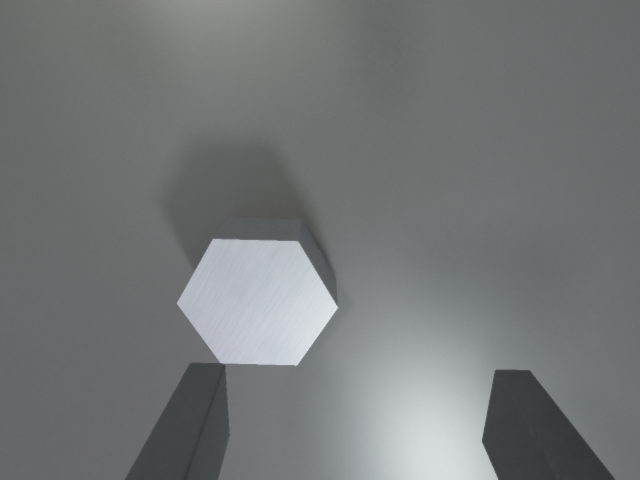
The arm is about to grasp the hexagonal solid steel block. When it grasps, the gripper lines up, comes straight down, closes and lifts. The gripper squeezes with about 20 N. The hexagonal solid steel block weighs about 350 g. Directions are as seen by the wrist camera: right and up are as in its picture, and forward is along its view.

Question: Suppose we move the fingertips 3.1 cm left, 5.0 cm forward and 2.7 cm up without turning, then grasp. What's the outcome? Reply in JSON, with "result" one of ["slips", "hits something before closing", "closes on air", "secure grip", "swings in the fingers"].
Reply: {"result": "secure grip"}
